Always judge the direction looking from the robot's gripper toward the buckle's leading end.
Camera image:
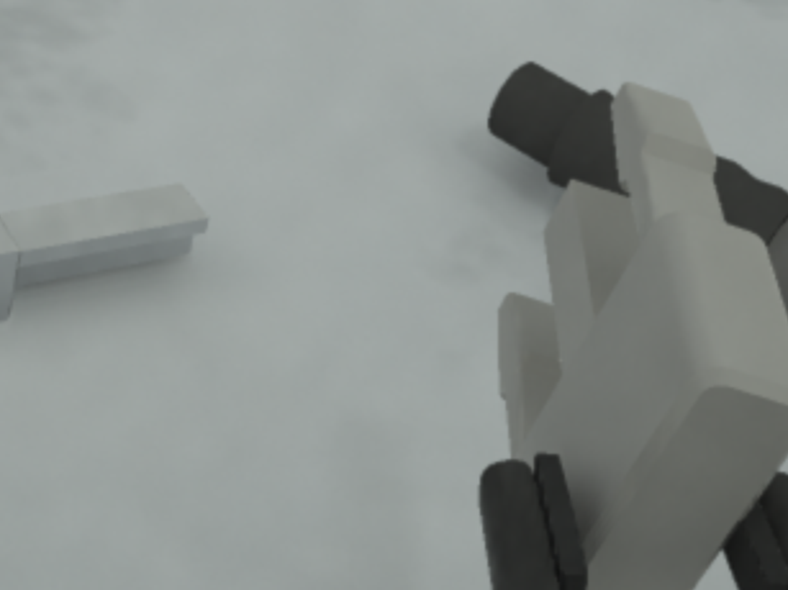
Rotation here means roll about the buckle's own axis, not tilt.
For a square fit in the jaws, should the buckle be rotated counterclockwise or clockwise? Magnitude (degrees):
20° counterclockwise

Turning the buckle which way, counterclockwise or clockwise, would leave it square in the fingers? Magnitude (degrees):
20° counterclockwise
